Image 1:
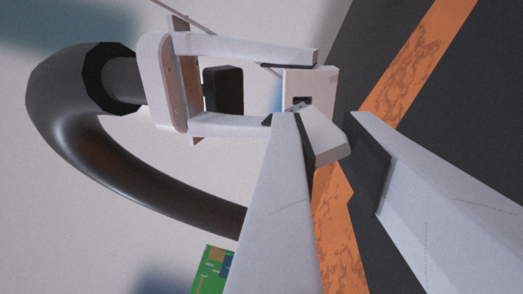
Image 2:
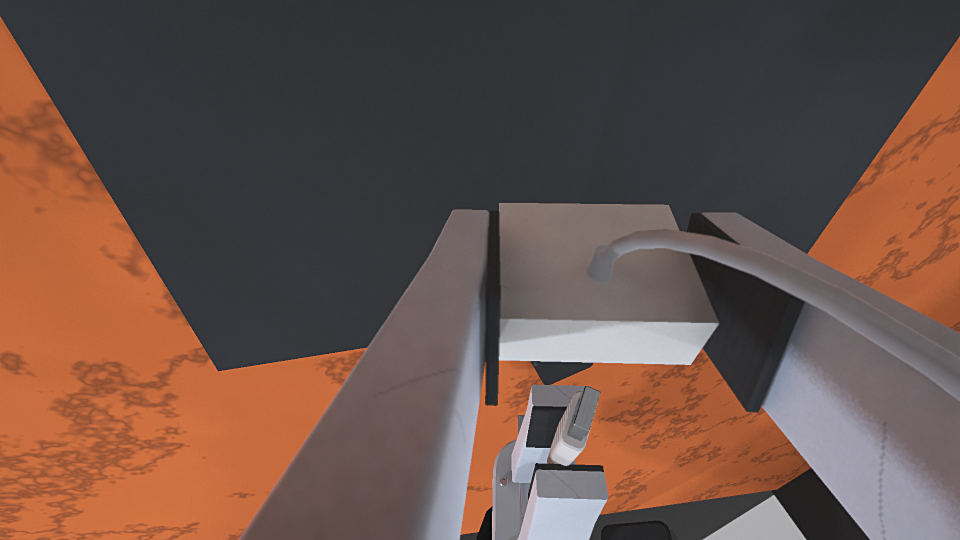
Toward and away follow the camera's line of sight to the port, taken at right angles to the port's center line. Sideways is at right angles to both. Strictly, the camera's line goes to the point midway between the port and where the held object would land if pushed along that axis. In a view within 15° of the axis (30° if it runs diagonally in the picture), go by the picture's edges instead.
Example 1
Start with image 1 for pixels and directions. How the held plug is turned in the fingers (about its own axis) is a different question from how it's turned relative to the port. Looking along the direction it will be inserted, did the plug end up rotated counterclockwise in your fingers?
Yes
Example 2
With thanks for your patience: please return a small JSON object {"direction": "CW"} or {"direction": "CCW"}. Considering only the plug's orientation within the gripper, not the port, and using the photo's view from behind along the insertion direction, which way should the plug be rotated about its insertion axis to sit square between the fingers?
{"direction": "CW"}
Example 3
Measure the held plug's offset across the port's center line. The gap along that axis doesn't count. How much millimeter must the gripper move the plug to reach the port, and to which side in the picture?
6.2 mm to the right
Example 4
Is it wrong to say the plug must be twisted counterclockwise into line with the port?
Yes
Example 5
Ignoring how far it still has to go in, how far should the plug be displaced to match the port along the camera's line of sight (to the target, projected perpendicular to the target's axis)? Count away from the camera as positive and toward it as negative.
+7.5 mm
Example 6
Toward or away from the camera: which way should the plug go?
Away from the camera
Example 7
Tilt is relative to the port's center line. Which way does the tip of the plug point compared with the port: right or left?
Left
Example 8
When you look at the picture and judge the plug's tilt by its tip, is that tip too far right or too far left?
The tip is too far left.
